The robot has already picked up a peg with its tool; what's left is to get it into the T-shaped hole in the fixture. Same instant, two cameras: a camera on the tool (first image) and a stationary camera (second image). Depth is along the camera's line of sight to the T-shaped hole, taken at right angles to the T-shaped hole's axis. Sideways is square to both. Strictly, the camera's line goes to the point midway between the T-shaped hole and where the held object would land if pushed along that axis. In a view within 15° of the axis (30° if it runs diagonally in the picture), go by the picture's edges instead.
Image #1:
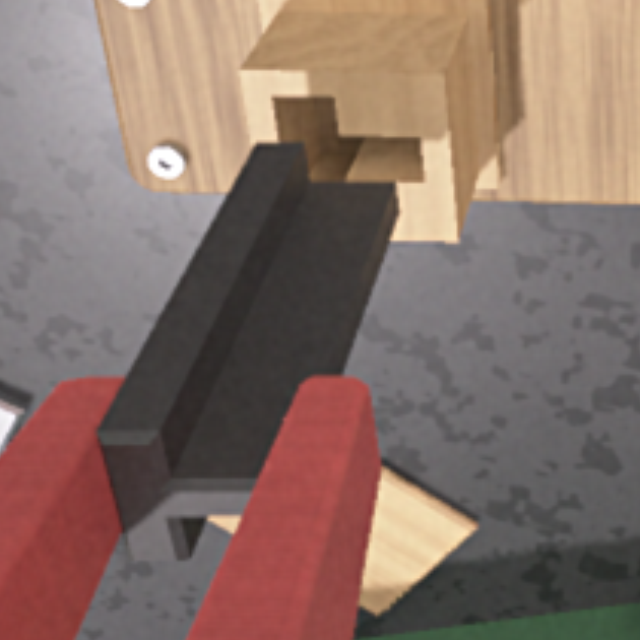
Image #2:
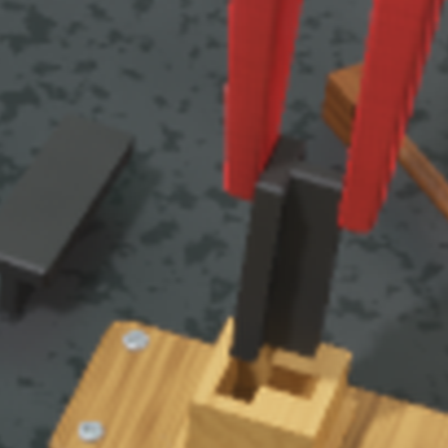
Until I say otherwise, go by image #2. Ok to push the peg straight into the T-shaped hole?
Yes. It's lined up and straight, so slide it straight in.
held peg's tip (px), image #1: (334, 192)
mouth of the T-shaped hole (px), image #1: (351, 158)
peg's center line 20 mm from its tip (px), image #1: (271, 336)
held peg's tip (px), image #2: (278, 343)
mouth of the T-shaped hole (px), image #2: (271, 376)
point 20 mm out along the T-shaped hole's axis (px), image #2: (284, 284)
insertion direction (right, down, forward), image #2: [-0.07, 0.75, 0.66]
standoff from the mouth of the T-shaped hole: 6.6 mm
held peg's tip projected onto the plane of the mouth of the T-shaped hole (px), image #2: (273, 373)
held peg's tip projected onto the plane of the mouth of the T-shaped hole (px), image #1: (352, 153)
